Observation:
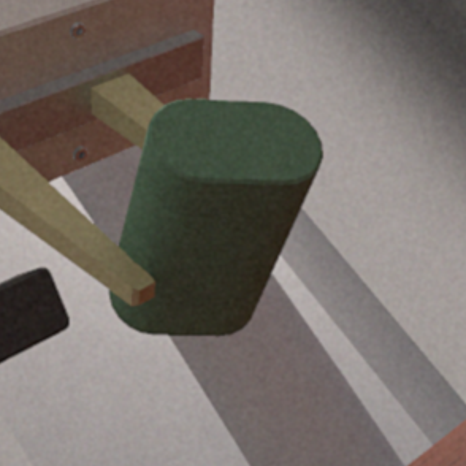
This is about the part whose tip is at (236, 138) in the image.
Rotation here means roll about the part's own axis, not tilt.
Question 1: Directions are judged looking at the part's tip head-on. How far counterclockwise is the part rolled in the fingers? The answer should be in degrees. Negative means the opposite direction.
-30.8
